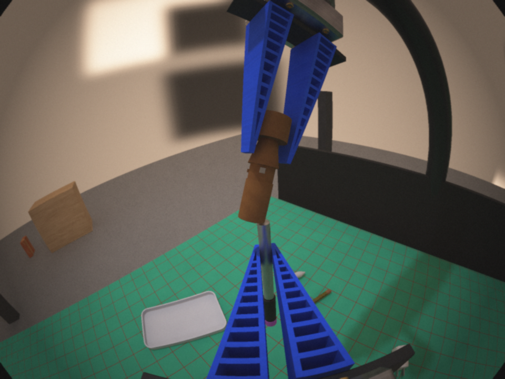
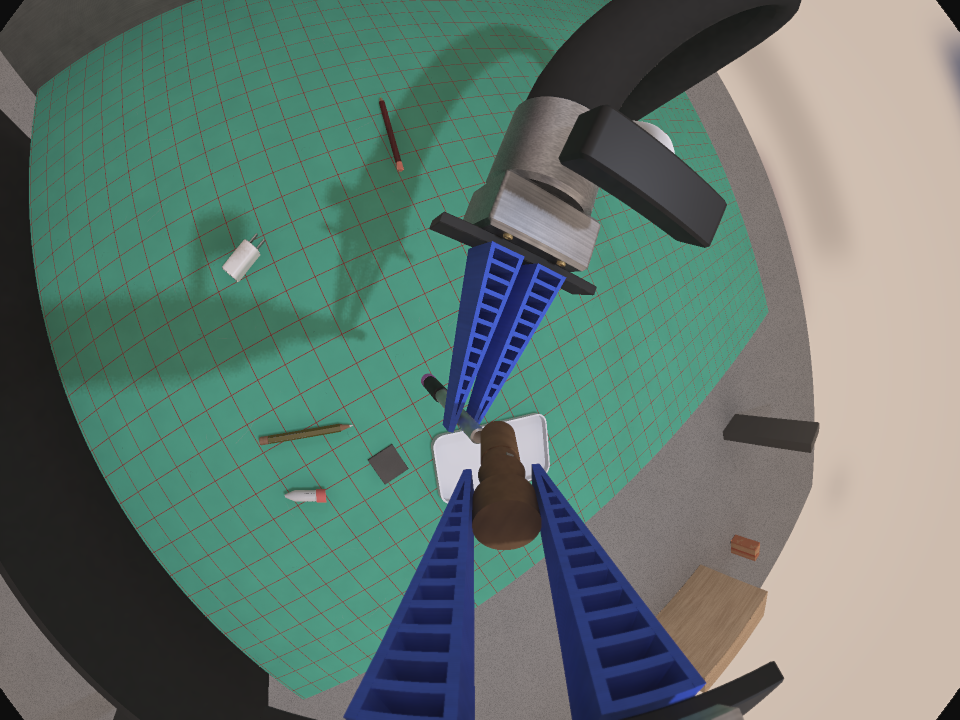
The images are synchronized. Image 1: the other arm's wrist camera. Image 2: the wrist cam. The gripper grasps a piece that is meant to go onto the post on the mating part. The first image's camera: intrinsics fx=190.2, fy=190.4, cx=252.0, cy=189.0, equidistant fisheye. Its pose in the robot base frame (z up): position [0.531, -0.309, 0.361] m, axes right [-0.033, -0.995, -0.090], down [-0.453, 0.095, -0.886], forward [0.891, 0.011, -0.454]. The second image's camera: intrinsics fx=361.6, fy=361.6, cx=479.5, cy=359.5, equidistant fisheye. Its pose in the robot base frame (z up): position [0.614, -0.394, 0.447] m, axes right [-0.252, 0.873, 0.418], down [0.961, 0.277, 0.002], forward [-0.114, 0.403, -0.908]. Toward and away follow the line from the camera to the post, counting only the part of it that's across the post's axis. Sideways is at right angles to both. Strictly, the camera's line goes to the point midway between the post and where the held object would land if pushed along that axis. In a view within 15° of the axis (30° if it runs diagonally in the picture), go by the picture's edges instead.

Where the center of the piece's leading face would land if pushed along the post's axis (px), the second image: [494, 433]
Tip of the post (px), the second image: [479, 437]
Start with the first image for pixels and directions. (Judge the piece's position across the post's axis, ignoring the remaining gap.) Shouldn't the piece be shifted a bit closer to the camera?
No
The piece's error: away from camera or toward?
Toward the camera.
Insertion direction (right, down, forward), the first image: [0.09, 0.96, 0.26]
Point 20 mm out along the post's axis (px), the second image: [495, 454]
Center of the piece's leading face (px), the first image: [251, 219]
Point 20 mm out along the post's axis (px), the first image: [260, 191]
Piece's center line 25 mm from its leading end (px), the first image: [260, 180]
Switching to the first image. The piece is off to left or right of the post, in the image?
Left
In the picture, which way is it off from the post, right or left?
left
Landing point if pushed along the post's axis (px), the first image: [251, 224]
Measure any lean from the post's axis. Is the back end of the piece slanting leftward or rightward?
It slants rightward.
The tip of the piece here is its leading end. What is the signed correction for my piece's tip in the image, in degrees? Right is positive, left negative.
18°
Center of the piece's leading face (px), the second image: [497, 436]
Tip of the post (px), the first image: [263, 221]
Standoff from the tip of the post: 3.8 mm
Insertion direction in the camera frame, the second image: [-0.36, -0.20, 0.91]
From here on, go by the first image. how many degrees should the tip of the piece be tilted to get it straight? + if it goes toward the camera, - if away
-11°
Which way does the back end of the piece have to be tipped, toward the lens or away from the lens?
Toward the lens
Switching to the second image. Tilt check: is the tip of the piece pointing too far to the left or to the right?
right
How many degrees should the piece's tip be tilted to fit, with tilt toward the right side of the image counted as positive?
-18°
